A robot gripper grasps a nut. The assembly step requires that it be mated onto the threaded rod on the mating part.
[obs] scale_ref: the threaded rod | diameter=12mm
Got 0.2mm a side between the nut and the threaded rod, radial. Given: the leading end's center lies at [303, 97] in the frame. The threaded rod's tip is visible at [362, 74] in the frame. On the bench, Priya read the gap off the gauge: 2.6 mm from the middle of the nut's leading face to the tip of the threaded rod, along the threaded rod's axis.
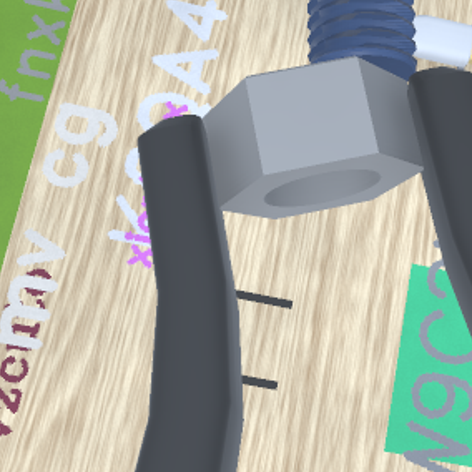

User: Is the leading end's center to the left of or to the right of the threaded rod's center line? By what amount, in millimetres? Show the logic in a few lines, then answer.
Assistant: Leading end at [303, 97], threaded rod at [362, 74]
Gap along the axis ≈ 2.6 mm
Pushed straight on, it lands at [303, 74]
Its miss has a component of 59.3 px to the left
Scale that way ≈ 9.34 px/mm
Offset = 59.3 / 9.34 = 6.3 mm
So: 6.3 mm left
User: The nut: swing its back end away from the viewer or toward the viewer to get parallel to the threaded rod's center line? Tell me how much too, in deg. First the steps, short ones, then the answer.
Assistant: Leading end at [303, 97]
10 mm back along its center line: [322, 187]
If it were straight, that would be at [305, 188]
The difference has a component of 0.4 px away from the viewer
At about 2.54 px/mm, that's 0.4 / 2.54 = 0.2 mm
Its back end leans asin(0.2 / 10) = 1° that way, so its leading end points toward the viewer
So: 1 degree toward
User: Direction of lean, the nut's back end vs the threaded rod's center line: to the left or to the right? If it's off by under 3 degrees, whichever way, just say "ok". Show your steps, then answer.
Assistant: Leading end at [303, 97]
10 mm back along its center line: [322, 187]
If it were straight, that would be at [305, 188]
The difference has a component of 17.3 px to the right
At about 9.68 px/mm, that's 17.3 / 9.68 = 1.8 mm
Its back end leans asin(1.8 / 10) = 10° that way, so its leading end points to the left
So: right
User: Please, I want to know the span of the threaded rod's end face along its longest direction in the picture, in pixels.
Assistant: 107
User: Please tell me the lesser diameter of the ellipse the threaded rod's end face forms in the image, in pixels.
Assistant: 39
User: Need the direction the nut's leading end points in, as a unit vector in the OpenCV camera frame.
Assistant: [-0.20, -0.94, 0.27]
